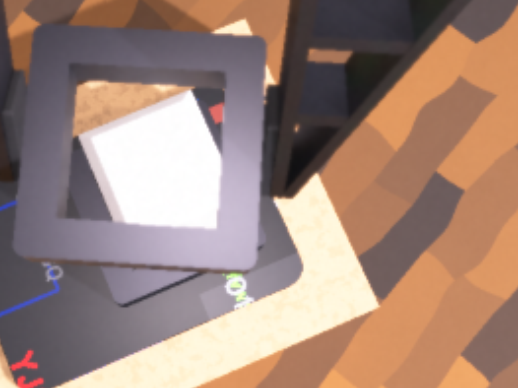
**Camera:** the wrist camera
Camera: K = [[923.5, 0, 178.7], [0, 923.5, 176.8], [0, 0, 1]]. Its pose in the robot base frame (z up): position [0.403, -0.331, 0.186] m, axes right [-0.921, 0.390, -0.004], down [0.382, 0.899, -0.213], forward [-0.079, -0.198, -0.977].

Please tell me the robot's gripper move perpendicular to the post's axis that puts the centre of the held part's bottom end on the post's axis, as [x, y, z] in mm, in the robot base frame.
[-2.5, -2.9, 0.0]

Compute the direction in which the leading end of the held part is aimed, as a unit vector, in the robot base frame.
[-0.03, -0.03, -1.00]

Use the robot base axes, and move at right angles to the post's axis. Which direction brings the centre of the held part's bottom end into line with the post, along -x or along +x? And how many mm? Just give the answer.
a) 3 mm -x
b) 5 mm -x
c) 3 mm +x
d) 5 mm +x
a

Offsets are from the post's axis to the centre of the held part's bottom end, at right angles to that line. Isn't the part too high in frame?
No

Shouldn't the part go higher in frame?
Yes

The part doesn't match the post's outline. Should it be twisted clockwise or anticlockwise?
anticlockwise

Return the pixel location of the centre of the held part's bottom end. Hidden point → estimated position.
[145, 156]

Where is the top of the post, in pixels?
[157, 164]

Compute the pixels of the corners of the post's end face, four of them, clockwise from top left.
[91, 138], [184, 100], [223, 190], [129, 229]

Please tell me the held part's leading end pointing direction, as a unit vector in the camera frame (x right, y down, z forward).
[0.02, 0.17, 0.98]

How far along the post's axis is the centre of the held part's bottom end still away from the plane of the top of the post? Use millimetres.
Can't tell exactly when looking along the axis: roughly 7 to 24 mm. A look from the side would settle it.

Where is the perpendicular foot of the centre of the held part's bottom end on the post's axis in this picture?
[153, 132]

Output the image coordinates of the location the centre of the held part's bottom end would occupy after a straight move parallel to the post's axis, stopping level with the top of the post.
[150, 184]
